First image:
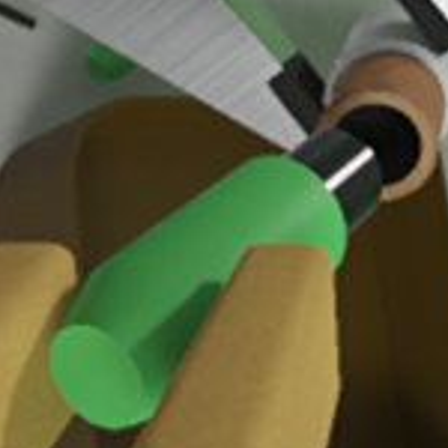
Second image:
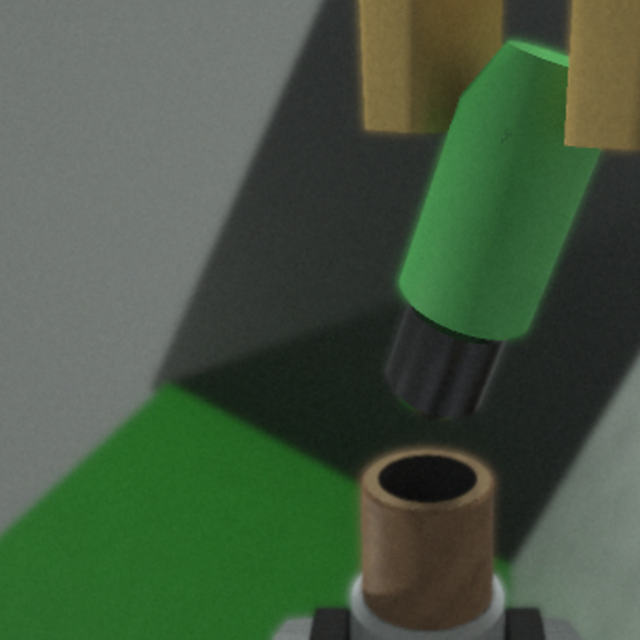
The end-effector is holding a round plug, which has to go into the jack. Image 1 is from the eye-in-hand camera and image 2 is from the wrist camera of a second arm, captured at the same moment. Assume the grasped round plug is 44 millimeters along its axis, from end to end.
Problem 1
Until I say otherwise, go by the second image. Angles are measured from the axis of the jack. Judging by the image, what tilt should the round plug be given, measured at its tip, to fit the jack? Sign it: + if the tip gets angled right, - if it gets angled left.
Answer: 17.5°

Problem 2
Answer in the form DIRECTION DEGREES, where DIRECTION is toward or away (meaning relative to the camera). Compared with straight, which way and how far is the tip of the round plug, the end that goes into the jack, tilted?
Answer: away 12.8

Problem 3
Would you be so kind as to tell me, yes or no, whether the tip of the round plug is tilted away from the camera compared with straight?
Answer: Yes

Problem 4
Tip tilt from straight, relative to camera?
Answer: 12.8° away from the camera.

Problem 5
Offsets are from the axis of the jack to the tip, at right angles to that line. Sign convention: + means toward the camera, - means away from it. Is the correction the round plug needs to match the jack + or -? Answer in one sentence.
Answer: The correction is -.
